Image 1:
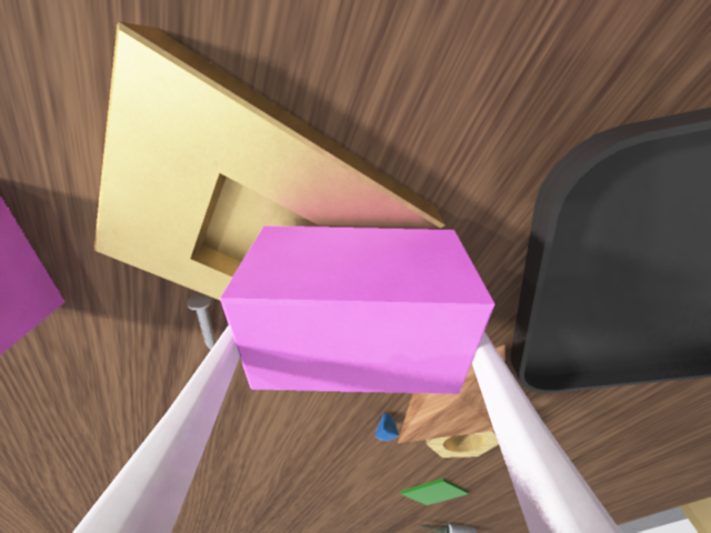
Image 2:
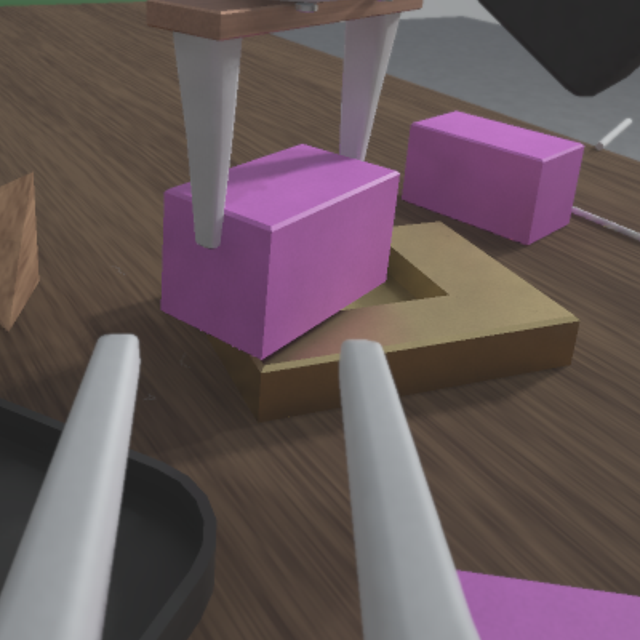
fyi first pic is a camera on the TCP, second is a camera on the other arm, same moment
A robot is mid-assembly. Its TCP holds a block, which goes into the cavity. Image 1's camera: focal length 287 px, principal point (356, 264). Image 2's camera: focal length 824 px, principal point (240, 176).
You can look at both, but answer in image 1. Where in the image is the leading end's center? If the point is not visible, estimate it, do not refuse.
(357, 270)
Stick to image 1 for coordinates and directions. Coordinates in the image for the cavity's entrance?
(290, 261)
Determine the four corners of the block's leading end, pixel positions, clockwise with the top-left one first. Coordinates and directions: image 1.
(267, 227), (449, 231), (432, 306), (281, 302)
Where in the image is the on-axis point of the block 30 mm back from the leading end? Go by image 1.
(356, 337)
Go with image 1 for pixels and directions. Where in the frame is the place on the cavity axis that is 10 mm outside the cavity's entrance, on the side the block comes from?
(284, 278)
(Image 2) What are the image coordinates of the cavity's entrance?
(329, 279)
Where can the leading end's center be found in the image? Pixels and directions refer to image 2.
(278, 297)
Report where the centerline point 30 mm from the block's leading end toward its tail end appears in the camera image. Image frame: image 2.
(287, 198)
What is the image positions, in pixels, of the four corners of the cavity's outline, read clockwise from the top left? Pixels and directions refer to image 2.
(215, 265), (389, 245), (449, 295), (256, 322)
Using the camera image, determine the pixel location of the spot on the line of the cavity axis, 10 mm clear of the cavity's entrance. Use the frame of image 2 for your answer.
(332, 249)
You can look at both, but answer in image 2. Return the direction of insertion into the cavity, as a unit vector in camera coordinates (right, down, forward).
[-0.05, 0.94, 0.34]
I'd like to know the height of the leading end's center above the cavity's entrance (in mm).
3 mm
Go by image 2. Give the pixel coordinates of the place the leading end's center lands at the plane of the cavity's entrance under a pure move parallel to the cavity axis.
(278, 305)
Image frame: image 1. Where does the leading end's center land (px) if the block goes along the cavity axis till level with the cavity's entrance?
(357, 266)
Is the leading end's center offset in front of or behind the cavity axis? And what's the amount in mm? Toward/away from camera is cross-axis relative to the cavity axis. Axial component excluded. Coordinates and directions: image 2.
in front, 19 mm
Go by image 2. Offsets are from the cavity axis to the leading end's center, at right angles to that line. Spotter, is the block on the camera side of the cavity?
Yes
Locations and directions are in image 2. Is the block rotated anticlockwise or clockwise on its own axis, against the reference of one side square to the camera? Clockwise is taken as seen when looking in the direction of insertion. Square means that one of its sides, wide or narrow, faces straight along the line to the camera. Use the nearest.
clockwise
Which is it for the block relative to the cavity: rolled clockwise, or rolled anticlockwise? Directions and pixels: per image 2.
anticlockwise
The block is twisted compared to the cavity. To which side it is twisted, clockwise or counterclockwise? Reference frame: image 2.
Counterclockwise
